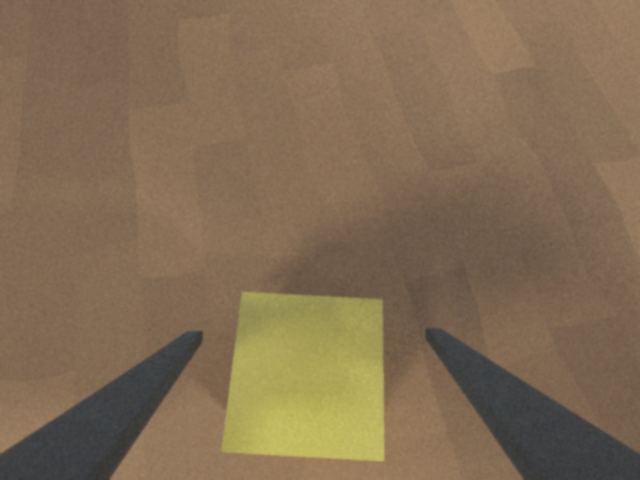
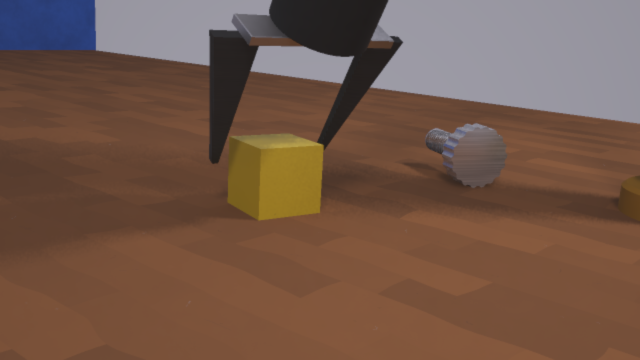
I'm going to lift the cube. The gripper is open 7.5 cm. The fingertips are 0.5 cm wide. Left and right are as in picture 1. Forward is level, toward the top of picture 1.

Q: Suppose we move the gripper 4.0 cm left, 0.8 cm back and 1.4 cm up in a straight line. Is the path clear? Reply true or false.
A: false
